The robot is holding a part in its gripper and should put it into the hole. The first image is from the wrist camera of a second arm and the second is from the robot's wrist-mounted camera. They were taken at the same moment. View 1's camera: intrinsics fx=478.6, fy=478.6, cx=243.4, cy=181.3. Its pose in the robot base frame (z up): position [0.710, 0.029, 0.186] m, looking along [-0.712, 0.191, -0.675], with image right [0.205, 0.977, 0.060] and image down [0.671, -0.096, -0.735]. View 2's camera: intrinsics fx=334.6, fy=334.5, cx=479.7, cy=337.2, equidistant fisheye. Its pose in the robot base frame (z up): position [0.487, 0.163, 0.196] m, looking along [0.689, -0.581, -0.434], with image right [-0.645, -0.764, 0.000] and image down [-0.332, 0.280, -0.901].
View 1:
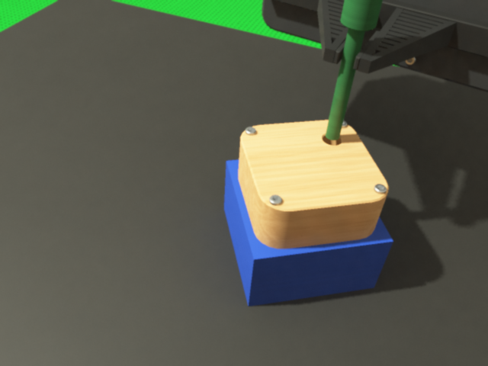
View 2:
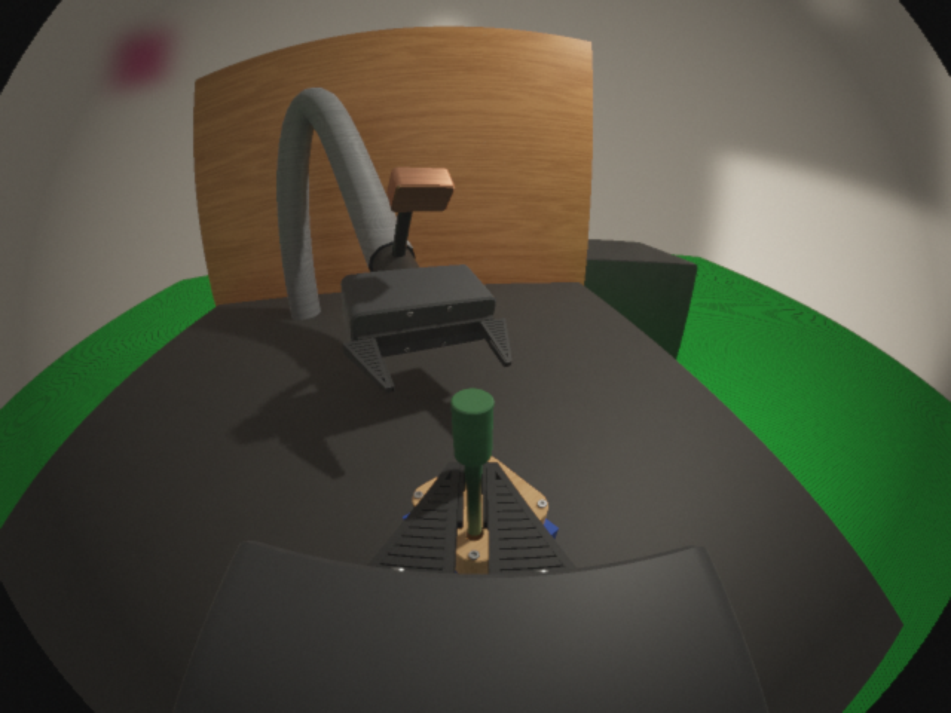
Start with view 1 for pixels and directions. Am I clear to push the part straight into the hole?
Yes. It's lined up and straight, so guide it straight in.
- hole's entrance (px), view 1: (332, 139)
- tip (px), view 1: (332, 135)
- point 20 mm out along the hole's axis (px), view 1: (341, 101)
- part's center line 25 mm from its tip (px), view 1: (343, 87)
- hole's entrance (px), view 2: (474, 533)
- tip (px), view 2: (474, 530)
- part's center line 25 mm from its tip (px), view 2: (473, 499)
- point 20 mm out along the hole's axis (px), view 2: (473, 509)
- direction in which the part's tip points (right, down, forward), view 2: [0.00, 0.90, 0.44]
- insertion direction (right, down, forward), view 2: [0.00, 0.90, 0.43]
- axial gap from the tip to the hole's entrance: 2 mm
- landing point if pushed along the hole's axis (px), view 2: (474, 532)
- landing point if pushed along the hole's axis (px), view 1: (331, 139)
